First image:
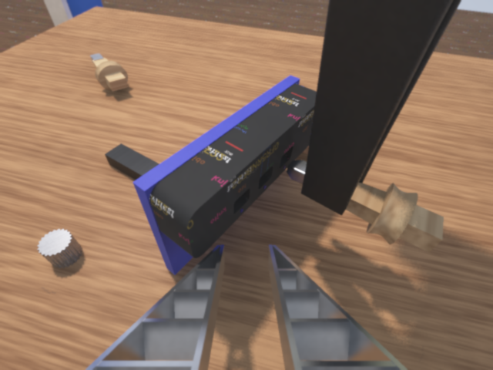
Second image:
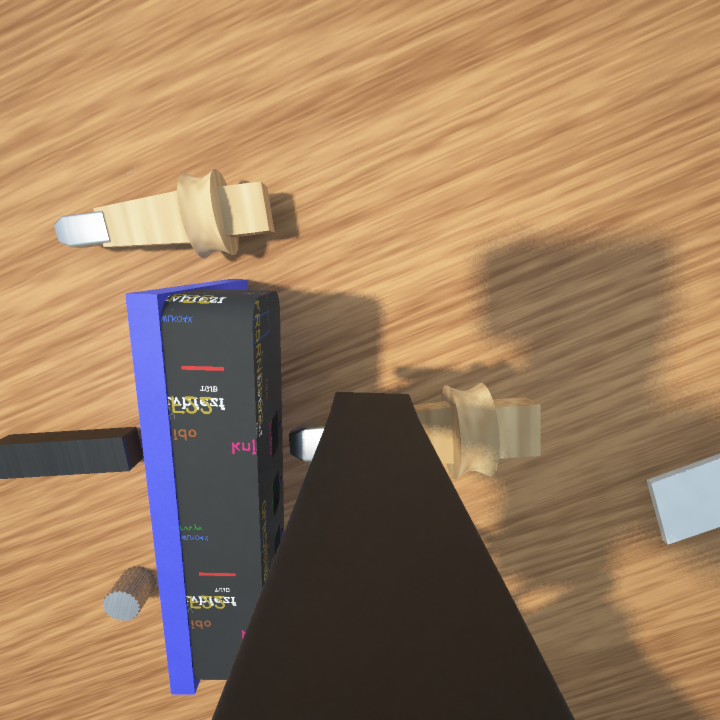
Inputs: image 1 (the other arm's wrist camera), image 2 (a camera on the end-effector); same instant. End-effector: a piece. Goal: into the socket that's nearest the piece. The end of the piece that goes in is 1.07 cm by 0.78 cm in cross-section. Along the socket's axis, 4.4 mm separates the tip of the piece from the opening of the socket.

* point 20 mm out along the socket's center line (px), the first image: (318, 174)
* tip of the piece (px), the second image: (290, 442)
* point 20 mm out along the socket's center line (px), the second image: (341, 435)

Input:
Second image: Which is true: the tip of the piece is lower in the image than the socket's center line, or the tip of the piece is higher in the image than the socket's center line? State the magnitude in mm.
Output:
2.5 mm lower

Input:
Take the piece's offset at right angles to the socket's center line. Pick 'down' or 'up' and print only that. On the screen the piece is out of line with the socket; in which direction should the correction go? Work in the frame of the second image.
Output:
up
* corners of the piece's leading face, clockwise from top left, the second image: (290, 430), (292, 449), (290, 455), (288, 434)

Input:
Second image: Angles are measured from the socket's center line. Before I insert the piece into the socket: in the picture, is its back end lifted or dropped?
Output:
Lifted

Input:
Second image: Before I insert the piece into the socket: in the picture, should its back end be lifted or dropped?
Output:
Dropped
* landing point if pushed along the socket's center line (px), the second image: (276, 442)

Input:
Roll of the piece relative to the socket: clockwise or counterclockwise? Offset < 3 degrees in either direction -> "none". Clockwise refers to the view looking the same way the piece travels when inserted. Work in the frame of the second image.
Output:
clockwise
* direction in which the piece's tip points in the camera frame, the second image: [-1.00, 0.07, -0.01]
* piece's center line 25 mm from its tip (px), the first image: (333, 186)
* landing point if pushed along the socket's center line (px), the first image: (282, 162)
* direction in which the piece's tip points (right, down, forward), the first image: [-0.84, -0.44, 0.31]

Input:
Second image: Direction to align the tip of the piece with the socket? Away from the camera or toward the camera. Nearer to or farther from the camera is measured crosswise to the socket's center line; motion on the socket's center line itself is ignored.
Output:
toward
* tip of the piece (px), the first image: (289, 166)
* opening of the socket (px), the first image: (286, 157)
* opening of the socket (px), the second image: (275, 433)
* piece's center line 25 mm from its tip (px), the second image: (372, 436)

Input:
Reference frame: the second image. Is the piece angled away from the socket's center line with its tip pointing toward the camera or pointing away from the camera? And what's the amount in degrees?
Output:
1 degree away

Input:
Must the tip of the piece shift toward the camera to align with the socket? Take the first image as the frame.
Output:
no

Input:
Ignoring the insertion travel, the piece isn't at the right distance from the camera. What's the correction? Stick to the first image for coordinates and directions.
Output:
Move it farther from the camera.
